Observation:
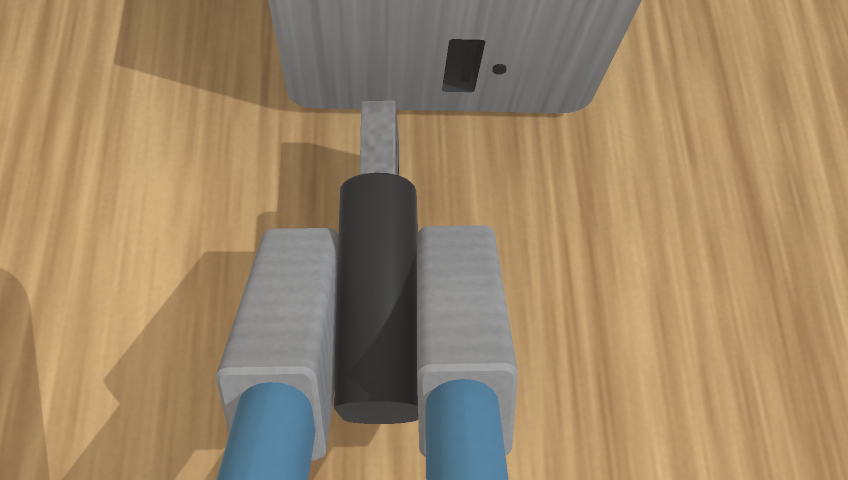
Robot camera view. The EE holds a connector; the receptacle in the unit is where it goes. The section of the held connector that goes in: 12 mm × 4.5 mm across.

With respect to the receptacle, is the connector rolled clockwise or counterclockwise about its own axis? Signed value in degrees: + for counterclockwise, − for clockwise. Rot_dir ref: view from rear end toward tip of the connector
+4
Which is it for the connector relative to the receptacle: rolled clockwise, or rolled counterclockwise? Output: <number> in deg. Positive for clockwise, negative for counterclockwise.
-4
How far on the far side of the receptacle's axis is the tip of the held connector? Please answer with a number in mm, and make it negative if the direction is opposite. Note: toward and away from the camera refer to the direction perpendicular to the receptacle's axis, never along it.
+0.3
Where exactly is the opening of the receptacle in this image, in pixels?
(462, 67)
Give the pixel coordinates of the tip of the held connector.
(381, 123)
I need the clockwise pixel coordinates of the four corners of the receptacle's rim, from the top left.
(449, 38), (485, 39), (474, 92), (441, 91)
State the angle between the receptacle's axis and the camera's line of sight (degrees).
54
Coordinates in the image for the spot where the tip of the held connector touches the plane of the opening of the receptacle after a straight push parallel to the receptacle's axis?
(381, 70)
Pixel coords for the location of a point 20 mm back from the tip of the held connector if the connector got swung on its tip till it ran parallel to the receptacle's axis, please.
(380, 259)
